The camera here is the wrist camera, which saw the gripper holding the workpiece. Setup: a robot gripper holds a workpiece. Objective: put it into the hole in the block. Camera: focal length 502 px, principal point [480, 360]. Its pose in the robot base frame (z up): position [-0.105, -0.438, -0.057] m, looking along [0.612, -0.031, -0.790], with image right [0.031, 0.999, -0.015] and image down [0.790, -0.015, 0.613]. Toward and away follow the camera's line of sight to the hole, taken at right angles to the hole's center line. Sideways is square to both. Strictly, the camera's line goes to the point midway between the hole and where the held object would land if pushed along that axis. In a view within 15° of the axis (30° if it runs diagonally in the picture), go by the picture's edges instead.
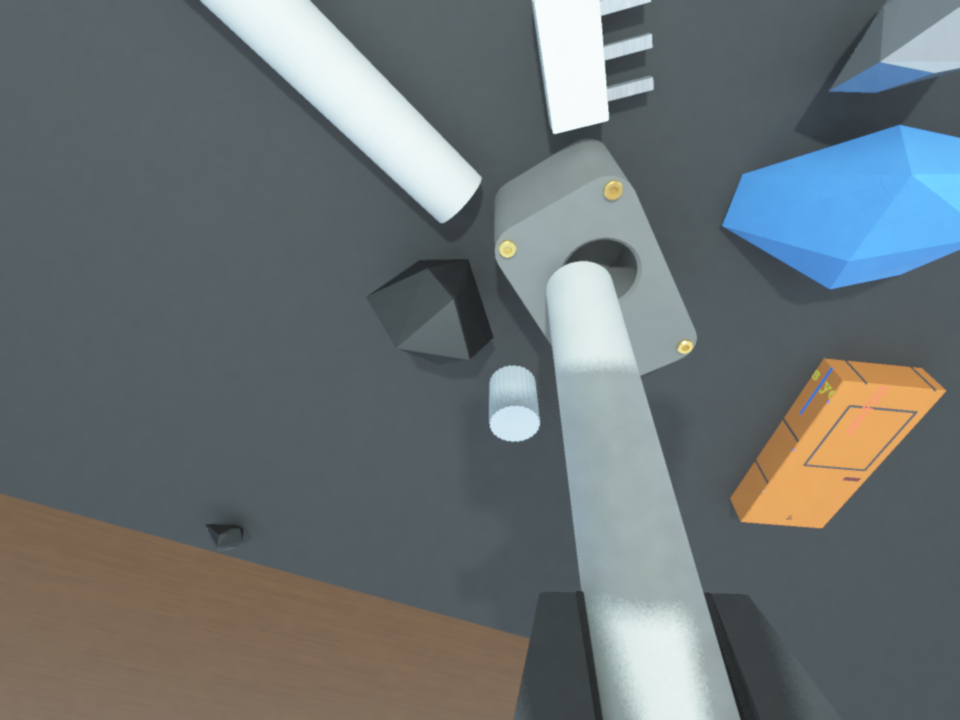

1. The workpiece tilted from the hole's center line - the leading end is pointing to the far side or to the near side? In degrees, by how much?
5° to the near side
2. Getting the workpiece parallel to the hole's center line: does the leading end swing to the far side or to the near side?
Far side
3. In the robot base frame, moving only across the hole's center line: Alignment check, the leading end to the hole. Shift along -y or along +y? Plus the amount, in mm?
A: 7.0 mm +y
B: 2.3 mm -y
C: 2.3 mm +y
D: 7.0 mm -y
A
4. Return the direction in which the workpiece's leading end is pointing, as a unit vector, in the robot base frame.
[-0.10, 0.01, -1.00]
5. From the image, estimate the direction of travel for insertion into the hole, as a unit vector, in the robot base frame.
[0.00, 0.00, -1.00]
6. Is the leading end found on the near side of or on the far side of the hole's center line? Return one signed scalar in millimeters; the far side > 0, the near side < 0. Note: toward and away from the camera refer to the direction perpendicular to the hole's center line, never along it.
1.0
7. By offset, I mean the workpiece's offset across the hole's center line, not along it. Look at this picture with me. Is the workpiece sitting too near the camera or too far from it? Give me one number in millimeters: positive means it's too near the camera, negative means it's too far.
-1.0 mm
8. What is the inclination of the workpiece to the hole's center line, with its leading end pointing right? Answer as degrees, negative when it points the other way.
3
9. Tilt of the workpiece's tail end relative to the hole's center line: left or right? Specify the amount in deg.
3° left
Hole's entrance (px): [600, 275]
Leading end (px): [579, 289]
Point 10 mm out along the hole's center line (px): [605, 290]
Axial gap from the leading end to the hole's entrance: 2.5 mm
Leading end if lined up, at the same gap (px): [601, 279]
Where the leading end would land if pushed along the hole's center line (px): [578, 286]
